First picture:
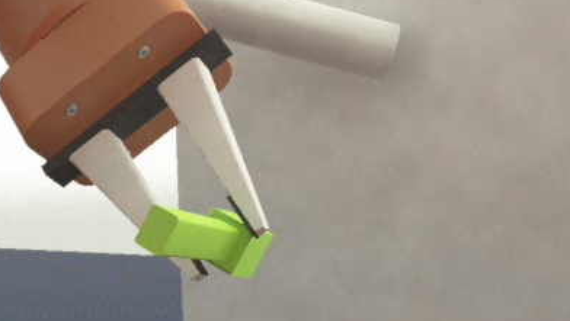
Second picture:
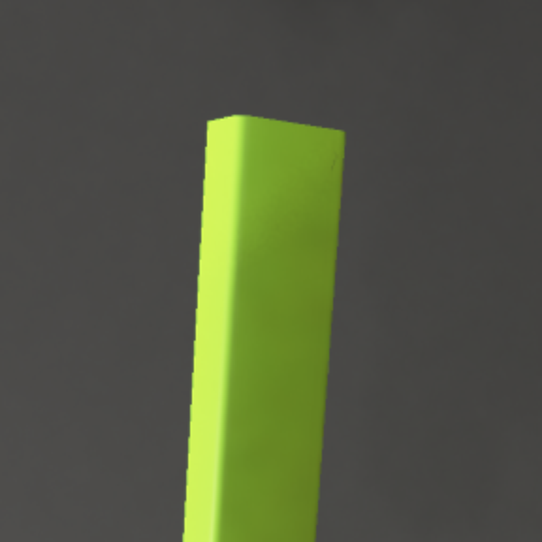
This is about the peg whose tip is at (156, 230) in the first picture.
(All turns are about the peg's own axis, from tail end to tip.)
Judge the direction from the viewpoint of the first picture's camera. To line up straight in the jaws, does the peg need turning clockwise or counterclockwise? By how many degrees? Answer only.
24° clockwise
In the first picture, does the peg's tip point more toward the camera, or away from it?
Toward
